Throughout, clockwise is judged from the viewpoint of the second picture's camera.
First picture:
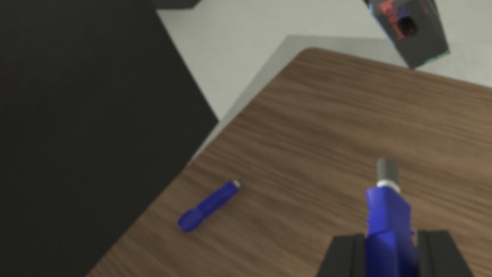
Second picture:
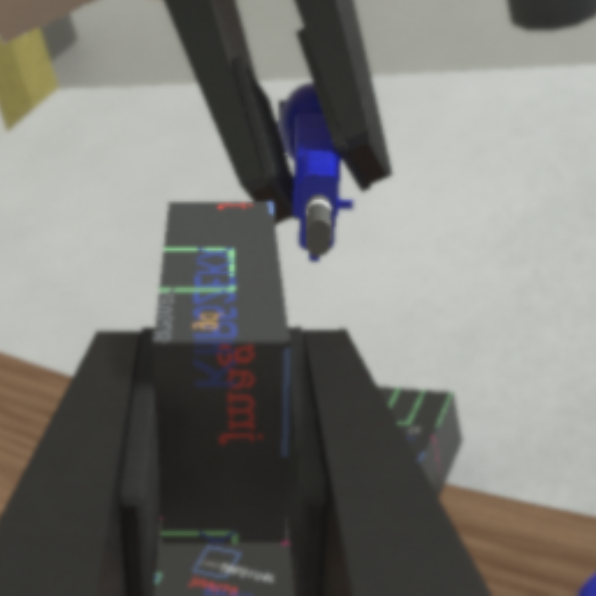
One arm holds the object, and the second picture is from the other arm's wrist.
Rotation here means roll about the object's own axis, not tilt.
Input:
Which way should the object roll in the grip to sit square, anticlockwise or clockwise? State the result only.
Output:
anticlockwise
